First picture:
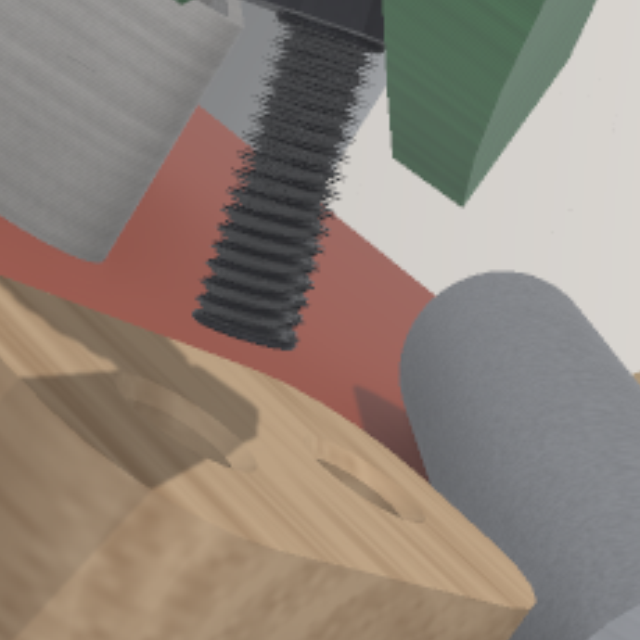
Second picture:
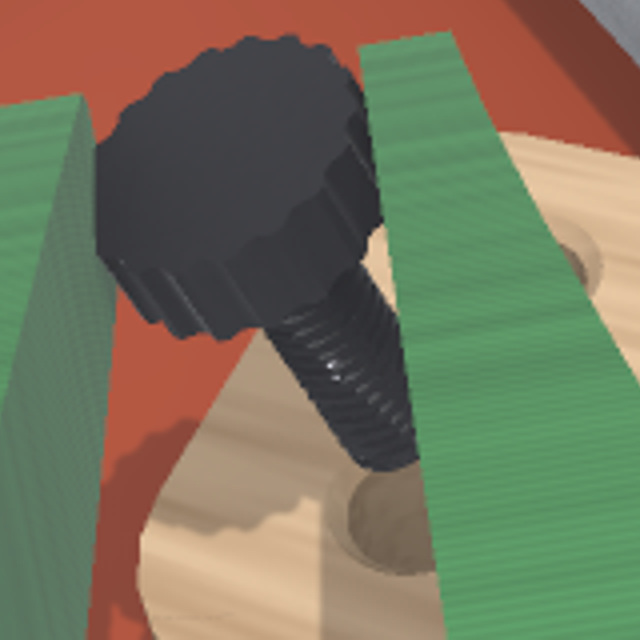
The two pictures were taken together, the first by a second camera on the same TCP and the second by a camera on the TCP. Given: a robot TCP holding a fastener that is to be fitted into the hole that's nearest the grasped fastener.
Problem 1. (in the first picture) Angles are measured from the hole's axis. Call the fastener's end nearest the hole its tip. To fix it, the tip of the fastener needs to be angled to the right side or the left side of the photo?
It needs to be angled to the left side.
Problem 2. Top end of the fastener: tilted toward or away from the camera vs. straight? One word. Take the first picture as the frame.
away
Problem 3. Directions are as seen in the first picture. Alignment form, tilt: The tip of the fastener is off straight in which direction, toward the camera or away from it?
The tip is off straight by 3.0° toward the camera.
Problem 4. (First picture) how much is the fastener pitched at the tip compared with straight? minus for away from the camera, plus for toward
+3.0°
